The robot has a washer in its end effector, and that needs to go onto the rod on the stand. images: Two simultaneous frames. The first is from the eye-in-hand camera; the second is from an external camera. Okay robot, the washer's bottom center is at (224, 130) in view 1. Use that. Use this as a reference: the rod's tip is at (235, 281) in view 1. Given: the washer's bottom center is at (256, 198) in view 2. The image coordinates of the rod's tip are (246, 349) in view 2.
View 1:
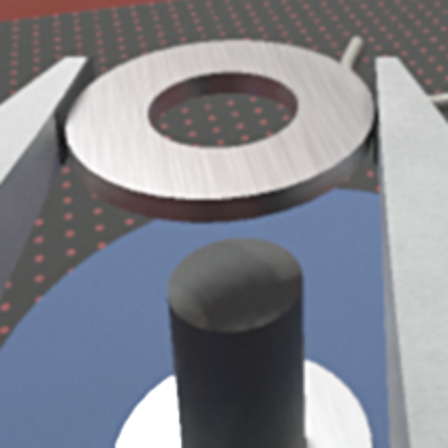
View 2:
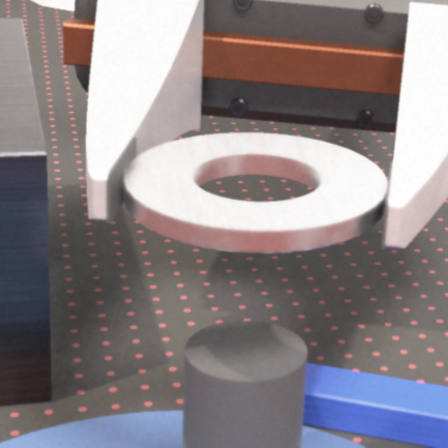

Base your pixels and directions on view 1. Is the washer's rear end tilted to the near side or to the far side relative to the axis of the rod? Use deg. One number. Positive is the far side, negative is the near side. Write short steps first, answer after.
Bottom at (224, 130)
10 mm back along its center line: (222, 78)
If it were straight, that would be at (222, 78)
The difference has a component of 0.1 px to the near side
At about 2.84 px/mm, that's 0.1 / 2.84 = 0.0 mm
Its rear end leans asin(0.0 / 10) = 0° that way
Answer: 0
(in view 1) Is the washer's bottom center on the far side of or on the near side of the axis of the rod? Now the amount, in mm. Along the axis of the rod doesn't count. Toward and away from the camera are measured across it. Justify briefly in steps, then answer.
View 1: bottom at (224, 130), rod at (235, 281)
View 2: bottom at (256, 198), rod at (246, 349)
Let g be the gap along the axis, d the offset away from view 1's camera, and s the offset to the right in view 1
s ≈ -0.7 mm
In view 1 it looks 24.2 mm out along the axis: 0.77 g + 0.64 d = 24.2
In view 2 it looks 29.5 mm out along the axis: 0.87 g - 0.5 d - 0.01 s = 29.5
Solving: g = 32.9 mm, d = -1.8 mm
Answer: Near side, 1.8 mm
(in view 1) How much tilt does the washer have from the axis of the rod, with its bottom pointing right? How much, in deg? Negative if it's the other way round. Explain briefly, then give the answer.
Bottom at (224, 130)
10 mm back along its center line: (222, 78)
If it were straight, that would be at (222, 78)
The difference has a component of 0.7 px right
At about 6.05 px/mm, that's 0.7 / 6.05 = 0.1 mm
Its rear end leans asin(0.1 / 10) = 1° that way, so its bottom points left
Answer: -1
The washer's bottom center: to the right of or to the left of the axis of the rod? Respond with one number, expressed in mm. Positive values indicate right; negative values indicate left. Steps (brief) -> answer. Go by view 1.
Bottom at (224, 130), rod at (235, 281)
Gap along the axis ≈ 33.0 mm
Pushed straight on, it lands at (232, 287)
Its miss has a component of 3.8 px left
Scale that way ≈ 5.52 px/mm
Offset = 3.8 / 5.52 = 0.7 mm
Answer: -0.7
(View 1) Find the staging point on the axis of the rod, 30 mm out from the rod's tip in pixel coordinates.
(229, 140)
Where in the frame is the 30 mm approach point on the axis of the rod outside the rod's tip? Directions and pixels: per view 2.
(252, 215)
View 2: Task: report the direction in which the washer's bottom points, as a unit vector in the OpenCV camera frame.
[-0.08, 0.93, 0.36]
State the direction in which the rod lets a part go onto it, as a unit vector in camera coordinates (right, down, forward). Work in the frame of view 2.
[-0.09, 0.93, 0.36]
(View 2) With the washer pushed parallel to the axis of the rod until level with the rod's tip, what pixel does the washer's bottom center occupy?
(249, 345)
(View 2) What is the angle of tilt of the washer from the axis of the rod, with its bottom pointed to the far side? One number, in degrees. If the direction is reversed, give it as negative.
0
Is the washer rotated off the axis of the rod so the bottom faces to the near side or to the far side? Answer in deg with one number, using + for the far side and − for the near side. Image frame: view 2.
0
